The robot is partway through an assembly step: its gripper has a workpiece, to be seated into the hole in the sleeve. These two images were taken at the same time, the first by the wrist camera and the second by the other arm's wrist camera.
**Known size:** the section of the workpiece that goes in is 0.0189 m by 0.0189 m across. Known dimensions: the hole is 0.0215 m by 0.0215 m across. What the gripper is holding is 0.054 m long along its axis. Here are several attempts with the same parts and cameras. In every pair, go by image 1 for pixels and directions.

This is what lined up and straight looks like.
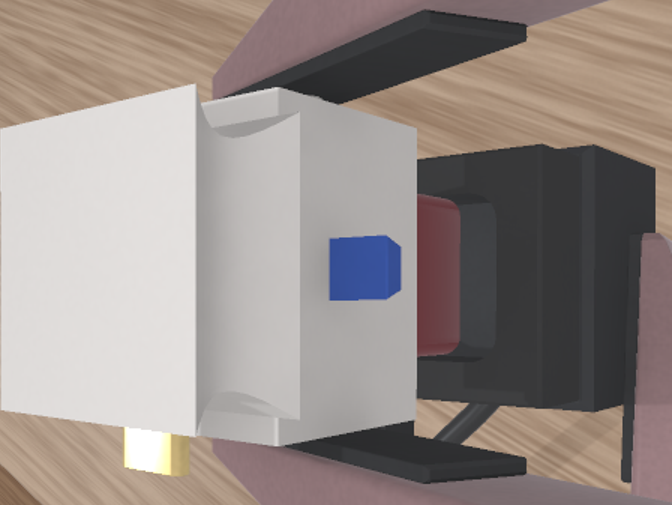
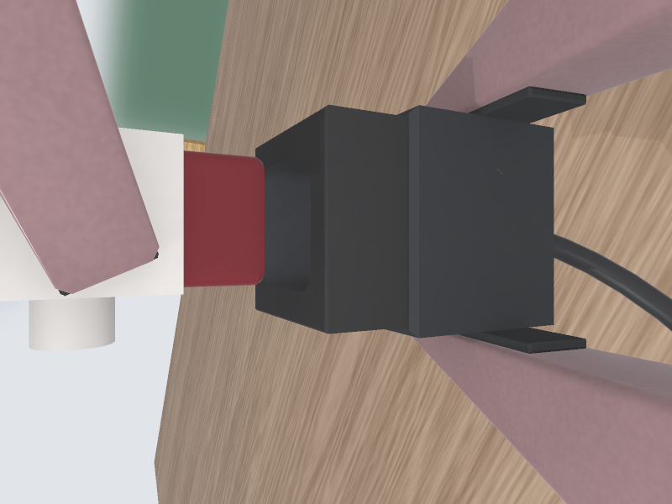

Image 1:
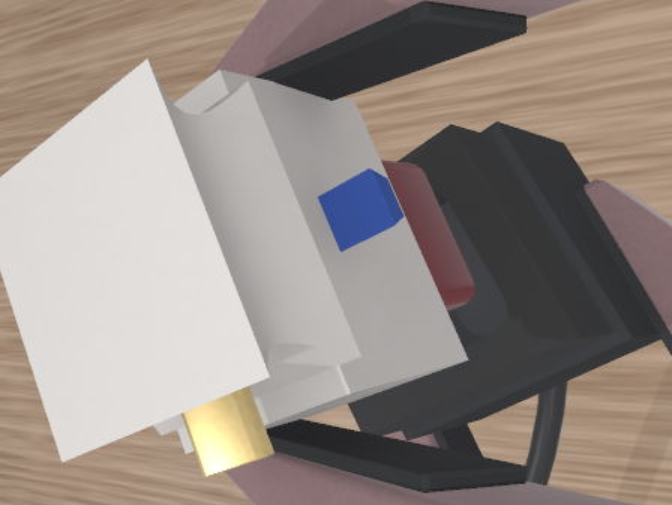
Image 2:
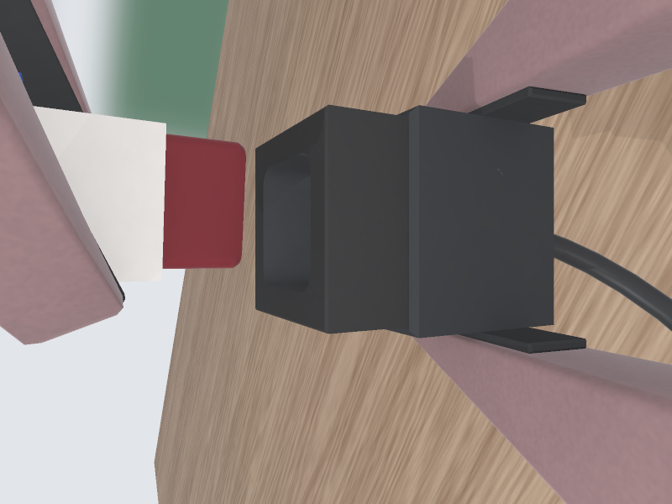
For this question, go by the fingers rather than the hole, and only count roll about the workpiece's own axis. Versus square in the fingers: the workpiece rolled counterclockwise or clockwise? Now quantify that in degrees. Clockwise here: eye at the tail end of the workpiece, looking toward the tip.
counterclockwise, 22 degrees

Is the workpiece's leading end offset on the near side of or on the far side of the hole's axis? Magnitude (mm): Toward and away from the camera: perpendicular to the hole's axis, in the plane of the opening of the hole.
near side, 1.3 mm

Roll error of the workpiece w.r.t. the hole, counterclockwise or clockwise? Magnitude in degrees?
clockwise, 6 degrees

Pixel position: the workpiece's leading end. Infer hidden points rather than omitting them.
(383, 258)

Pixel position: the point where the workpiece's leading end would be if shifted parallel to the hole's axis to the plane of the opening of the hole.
(415, 259)

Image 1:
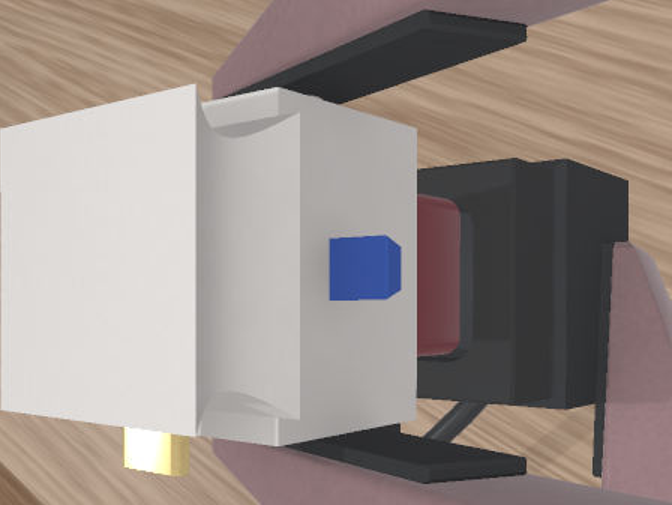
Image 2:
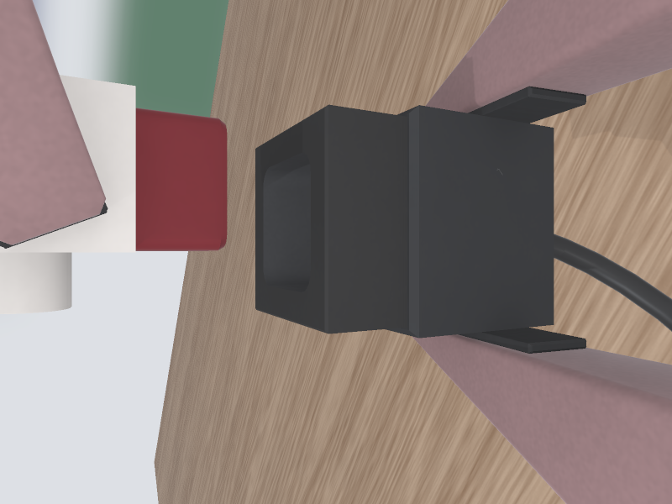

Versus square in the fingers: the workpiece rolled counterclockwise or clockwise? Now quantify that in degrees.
0 degrees

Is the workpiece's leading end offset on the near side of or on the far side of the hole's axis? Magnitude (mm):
near side, 5.0 mm

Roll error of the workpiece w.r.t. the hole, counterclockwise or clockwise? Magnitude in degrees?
0 degrees

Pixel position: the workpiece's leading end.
(389, 278)

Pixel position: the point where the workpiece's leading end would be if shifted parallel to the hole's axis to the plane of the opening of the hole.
(431, 280)

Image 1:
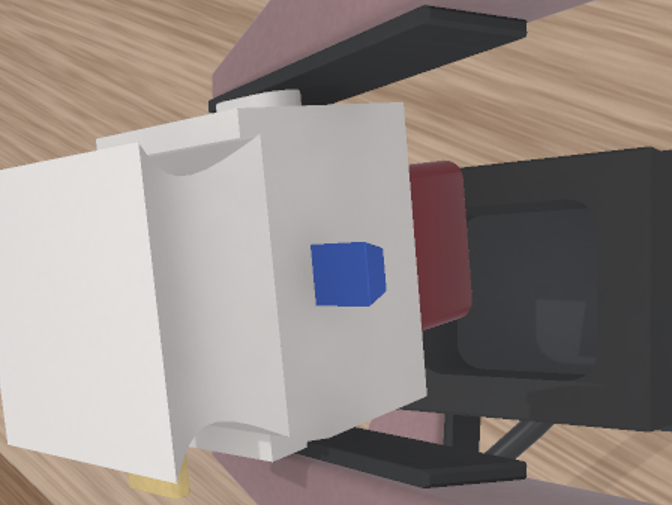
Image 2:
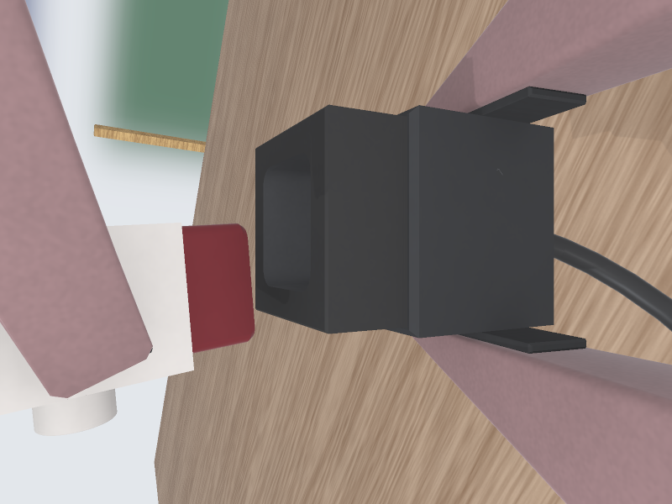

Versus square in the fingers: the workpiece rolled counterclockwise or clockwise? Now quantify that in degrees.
0 degrees

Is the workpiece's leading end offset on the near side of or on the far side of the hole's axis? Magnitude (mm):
far side, 10.0 mm

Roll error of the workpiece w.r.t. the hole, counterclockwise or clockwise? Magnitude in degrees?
0 degrees

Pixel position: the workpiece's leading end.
(398, 242)

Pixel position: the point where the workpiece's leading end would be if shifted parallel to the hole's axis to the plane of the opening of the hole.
(426, 245)

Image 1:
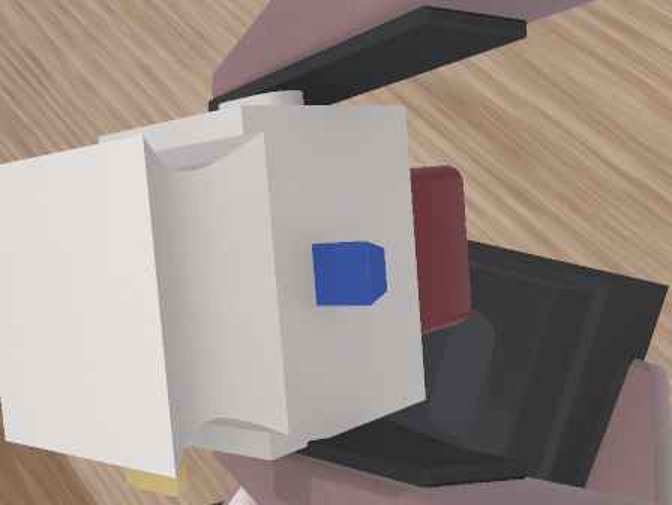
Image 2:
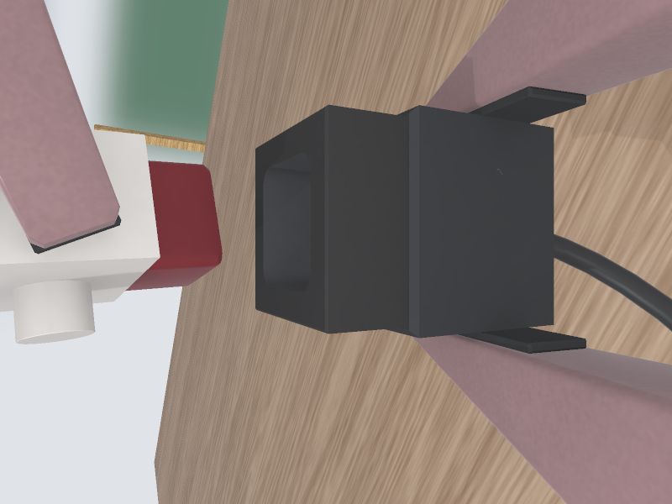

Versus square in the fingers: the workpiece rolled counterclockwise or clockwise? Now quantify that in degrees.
0 degrees

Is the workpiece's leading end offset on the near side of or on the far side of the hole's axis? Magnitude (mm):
near side, 4.9 mm

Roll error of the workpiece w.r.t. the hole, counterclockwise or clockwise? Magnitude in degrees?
counterclockwise, 16 degrees

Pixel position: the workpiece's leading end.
(397, 247)

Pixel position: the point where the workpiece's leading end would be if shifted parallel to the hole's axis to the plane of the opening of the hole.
(435, 250)

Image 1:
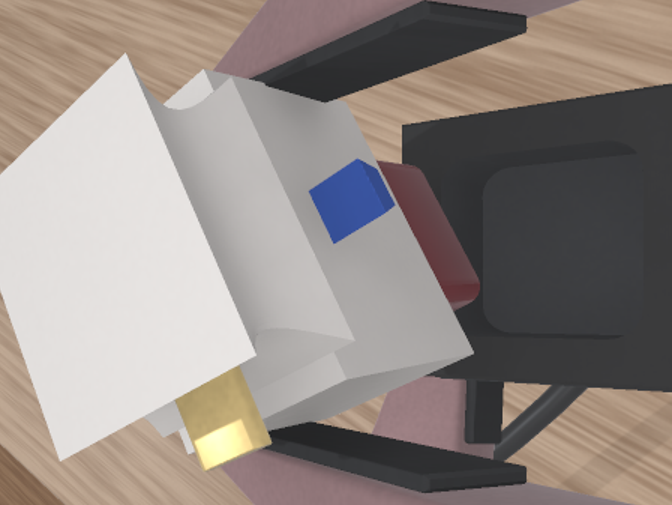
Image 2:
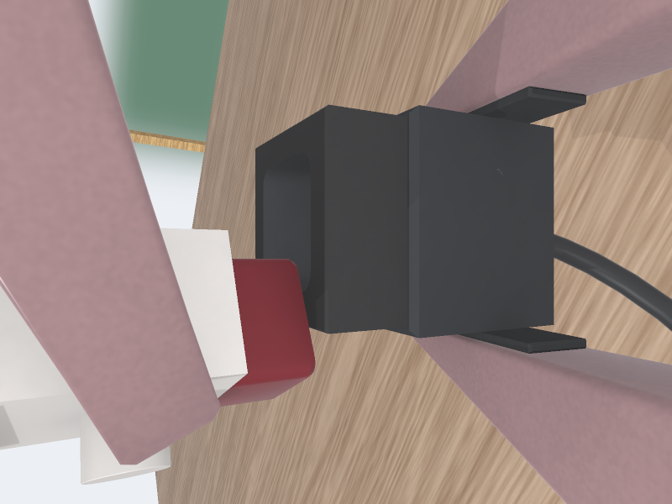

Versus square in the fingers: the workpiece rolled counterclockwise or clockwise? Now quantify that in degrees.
counterclockwise, 26 degrees

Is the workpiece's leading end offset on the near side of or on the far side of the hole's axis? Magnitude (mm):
far side, 17.2 mm

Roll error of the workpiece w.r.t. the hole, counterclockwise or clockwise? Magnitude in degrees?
counterclockwise, 26 degrees

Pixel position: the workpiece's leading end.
(387, 261)

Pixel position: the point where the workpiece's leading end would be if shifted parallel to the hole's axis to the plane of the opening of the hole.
(389, 261)
